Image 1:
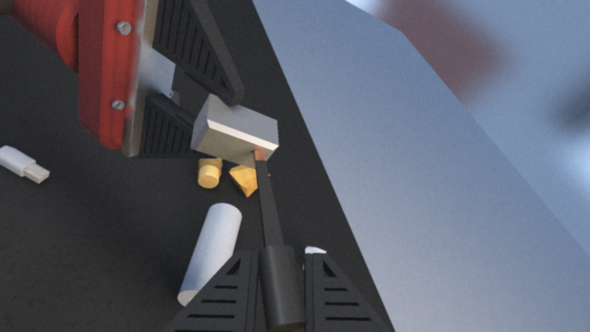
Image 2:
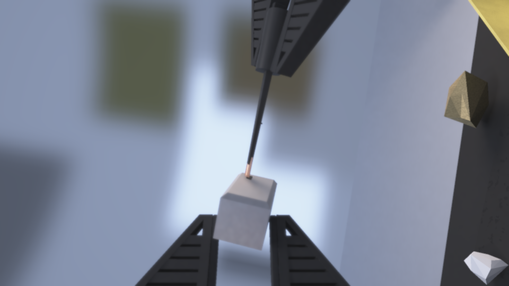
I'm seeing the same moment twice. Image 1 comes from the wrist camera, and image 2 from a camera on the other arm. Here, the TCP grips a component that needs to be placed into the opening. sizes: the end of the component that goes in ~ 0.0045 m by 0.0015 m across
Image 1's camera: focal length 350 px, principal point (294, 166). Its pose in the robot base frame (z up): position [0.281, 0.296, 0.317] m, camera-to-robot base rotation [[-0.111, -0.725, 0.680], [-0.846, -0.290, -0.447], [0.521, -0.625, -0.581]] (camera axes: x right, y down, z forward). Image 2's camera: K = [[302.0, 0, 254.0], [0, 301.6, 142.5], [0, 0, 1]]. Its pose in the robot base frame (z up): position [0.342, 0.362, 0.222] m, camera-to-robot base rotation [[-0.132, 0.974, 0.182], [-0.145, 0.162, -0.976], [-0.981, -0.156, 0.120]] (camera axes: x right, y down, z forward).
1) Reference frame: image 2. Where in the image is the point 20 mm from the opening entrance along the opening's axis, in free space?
(259, 127)

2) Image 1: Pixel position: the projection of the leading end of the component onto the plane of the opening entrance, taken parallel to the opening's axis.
(258, 150)

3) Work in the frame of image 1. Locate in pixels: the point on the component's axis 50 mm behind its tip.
(279, 281)

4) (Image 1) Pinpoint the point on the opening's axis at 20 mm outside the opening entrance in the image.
(258, 195)

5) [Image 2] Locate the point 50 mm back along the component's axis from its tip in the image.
(273, 47)

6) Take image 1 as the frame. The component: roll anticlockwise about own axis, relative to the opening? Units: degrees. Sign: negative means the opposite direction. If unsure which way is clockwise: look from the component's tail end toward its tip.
15

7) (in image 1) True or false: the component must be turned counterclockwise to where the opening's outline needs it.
False

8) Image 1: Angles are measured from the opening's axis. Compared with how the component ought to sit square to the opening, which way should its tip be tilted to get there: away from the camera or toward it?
Away from the camera

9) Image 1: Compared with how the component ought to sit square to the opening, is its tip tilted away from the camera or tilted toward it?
Toward it

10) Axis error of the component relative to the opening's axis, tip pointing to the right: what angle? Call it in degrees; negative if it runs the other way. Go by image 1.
-6

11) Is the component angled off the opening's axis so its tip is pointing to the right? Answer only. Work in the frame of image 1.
no

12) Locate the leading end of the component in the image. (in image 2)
(246, 176)

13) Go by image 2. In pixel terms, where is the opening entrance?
(249, 177)

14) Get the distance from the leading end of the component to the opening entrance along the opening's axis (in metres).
0.000 m

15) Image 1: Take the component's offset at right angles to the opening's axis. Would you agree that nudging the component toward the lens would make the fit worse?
Yes

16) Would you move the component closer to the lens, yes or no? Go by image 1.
No

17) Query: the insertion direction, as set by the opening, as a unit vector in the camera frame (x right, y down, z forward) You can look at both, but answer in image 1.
[-0.08, -0.76, 0.65]

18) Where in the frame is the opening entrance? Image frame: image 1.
(257, 152)

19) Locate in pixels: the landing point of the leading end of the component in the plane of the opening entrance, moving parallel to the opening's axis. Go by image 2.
(246, 177)

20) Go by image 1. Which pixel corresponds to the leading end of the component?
(258, 151)
